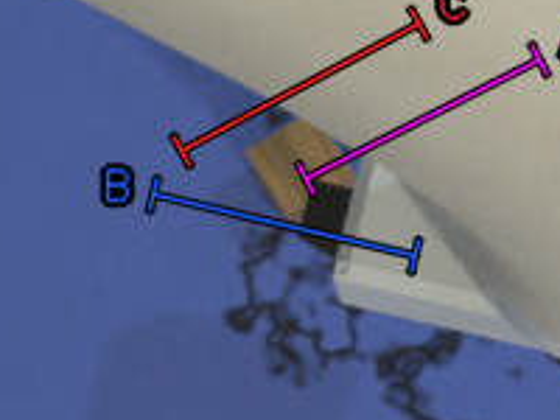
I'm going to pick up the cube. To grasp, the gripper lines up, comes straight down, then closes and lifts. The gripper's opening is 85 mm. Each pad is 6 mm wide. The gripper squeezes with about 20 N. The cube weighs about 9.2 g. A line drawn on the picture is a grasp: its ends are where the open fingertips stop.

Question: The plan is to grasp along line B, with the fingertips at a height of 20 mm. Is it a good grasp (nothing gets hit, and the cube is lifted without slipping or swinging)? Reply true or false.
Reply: false
